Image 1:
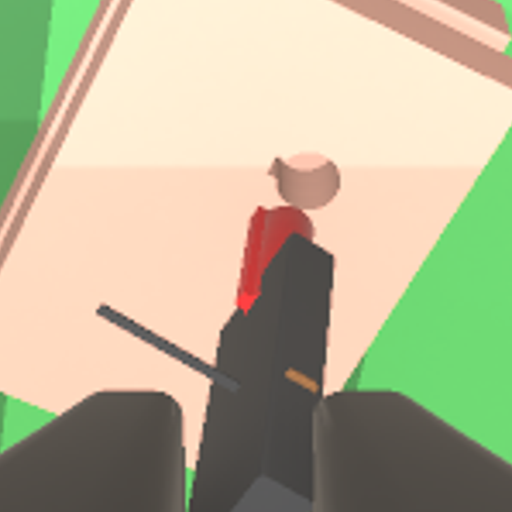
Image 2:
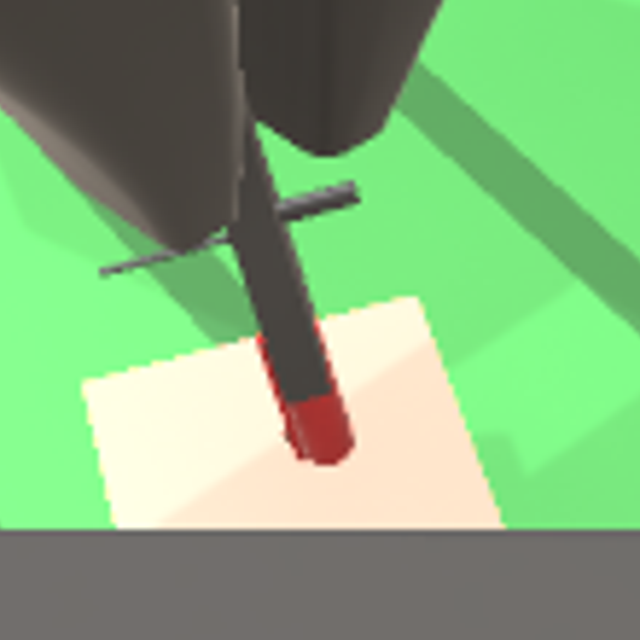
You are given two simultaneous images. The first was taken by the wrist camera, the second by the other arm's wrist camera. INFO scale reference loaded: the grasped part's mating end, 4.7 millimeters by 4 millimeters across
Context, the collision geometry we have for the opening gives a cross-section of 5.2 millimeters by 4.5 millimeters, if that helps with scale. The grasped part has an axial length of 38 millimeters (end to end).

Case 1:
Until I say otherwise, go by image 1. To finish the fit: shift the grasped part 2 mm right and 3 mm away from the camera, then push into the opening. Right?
Not yet. That move goes the wrong way. Swing the grasped part's rear end 5 degrees right and 2 degrees away from the camera, pivoting on its leading end. Roll it 5 degrees counterclockwise, as seen from its rear end. Move the grasped part 2 mm right and 3 mm towards the camera. Then push it straight in.
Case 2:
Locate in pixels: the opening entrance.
(308, 181)
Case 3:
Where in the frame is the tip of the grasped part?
(286, 227)
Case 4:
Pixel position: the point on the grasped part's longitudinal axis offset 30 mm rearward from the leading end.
(253, 463)
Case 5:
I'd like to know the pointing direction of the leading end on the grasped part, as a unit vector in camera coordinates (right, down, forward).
[0.08, -0.58, 0.81]
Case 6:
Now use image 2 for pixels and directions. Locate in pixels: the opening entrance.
(321, 426)
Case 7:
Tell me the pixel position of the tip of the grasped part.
(330, 449)
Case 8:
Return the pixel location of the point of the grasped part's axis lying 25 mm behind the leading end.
(252, 211)
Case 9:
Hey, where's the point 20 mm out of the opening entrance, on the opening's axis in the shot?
(283, 232)
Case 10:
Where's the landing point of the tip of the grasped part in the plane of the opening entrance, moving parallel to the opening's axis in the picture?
(332, 456)
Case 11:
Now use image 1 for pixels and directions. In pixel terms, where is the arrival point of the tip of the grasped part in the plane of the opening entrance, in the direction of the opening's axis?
(285, 222)
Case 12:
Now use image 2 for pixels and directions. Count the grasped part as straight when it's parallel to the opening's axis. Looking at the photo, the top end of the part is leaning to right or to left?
left
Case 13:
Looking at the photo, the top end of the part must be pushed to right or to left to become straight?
right
